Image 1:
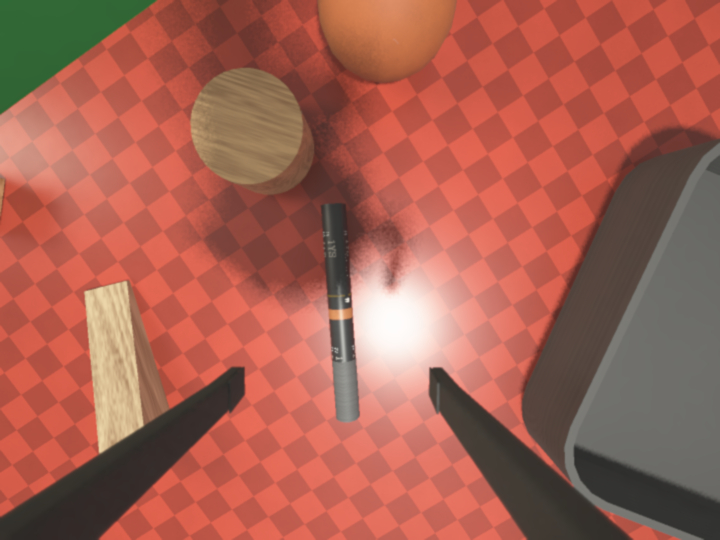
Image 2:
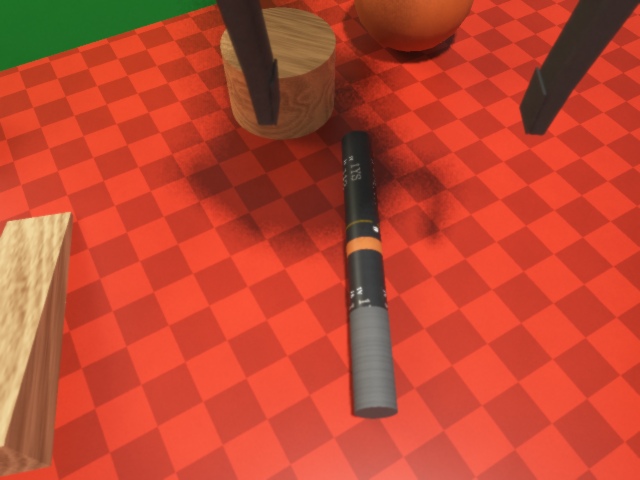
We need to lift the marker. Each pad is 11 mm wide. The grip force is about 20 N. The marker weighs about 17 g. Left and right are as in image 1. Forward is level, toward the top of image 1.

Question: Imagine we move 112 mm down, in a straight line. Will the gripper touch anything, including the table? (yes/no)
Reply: yes

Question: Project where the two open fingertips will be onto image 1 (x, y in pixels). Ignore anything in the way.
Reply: (299, 316) and (398, 316)

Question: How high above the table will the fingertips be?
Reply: -16 mm
